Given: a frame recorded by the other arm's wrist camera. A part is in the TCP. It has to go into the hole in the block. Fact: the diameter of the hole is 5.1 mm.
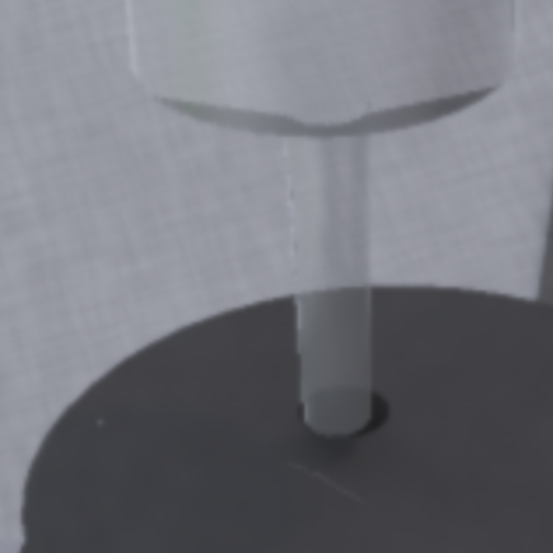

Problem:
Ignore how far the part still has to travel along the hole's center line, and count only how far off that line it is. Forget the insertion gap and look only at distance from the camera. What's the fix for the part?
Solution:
Move it away from the camera.
